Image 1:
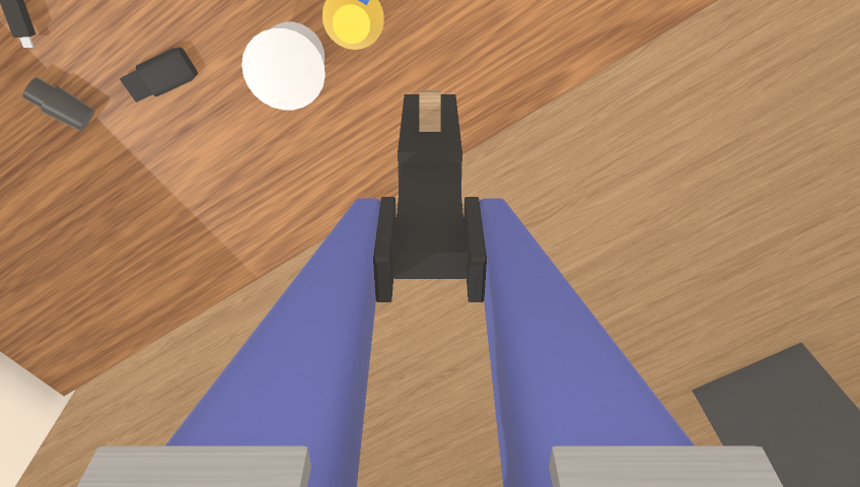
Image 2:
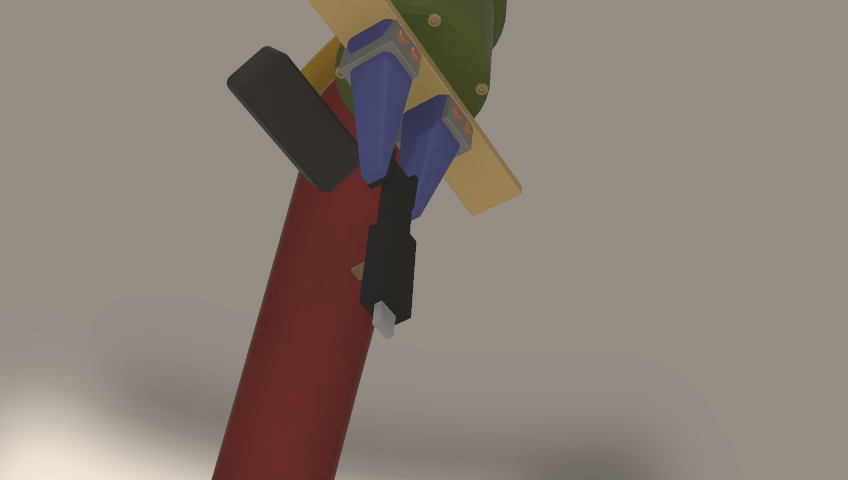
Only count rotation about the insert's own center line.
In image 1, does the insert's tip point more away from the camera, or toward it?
away
